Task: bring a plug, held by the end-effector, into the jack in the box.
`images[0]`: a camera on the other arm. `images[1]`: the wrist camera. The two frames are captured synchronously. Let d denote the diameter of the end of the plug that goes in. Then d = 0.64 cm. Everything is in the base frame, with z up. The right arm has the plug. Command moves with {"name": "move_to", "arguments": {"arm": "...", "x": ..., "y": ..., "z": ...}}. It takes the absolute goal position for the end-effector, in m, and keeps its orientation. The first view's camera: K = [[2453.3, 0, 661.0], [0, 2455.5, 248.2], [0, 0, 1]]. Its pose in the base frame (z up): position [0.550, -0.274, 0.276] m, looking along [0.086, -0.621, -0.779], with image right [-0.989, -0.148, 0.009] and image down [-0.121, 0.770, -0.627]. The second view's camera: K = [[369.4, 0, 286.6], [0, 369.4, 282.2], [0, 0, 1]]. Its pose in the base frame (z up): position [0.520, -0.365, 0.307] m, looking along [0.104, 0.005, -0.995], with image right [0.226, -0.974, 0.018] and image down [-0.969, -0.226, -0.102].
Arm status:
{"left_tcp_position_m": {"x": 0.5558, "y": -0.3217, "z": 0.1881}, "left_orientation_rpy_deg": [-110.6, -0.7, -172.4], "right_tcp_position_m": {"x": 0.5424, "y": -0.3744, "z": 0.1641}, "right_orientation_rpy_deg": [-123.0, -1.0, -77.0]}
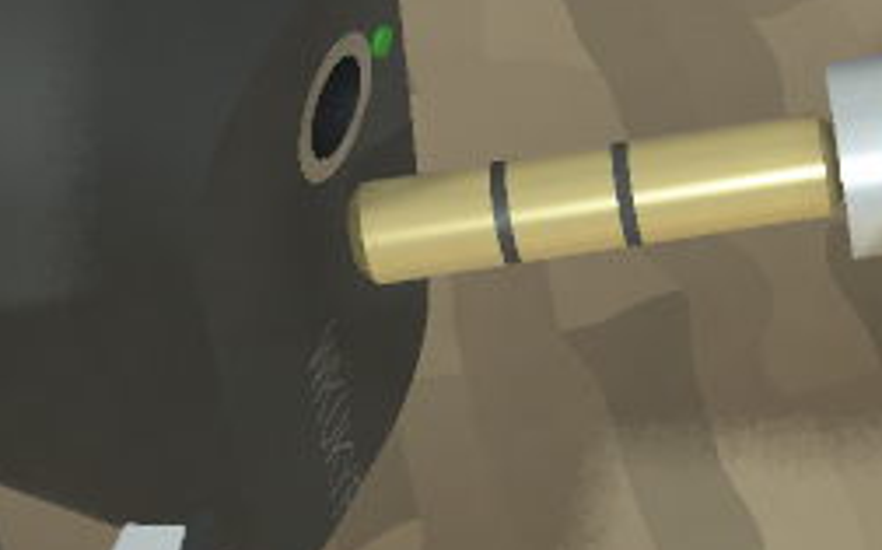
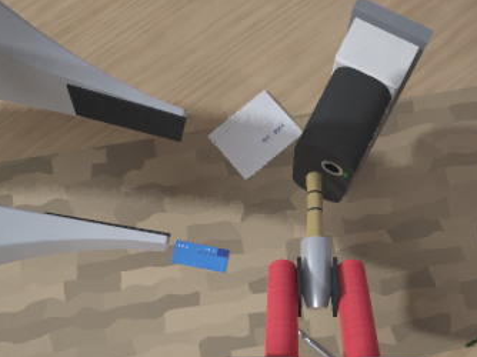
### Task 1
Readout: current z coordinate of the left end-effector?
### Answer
0.1881
